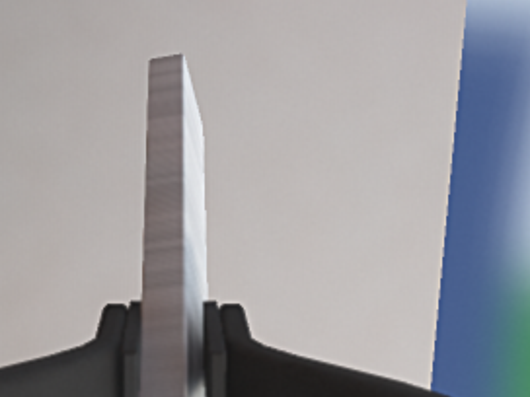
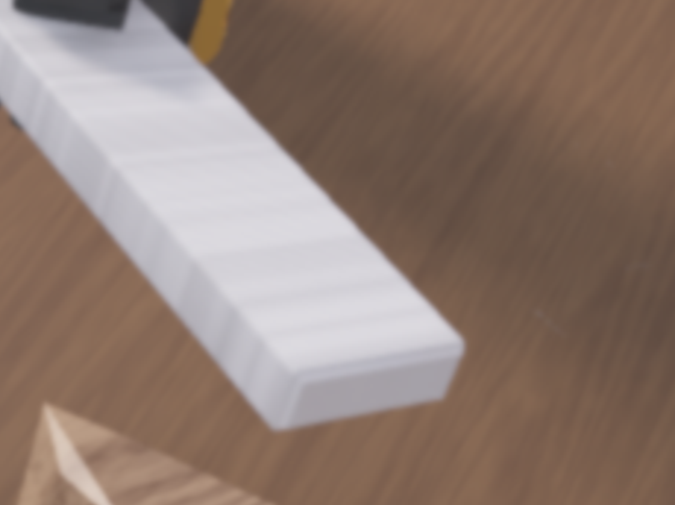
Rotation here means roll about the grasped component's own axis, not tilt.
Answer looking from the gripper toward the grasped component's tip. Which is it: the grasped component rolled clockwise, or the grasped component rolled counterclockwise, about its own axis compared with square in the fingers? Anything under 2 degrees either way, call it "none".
Counterclockwise

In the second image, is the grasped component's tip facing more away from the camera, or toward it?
Toward

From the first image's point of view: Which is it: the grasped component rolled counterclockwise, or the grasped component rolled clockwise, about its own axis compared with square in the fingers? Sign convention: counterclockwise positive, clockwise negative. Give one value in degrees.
12.3
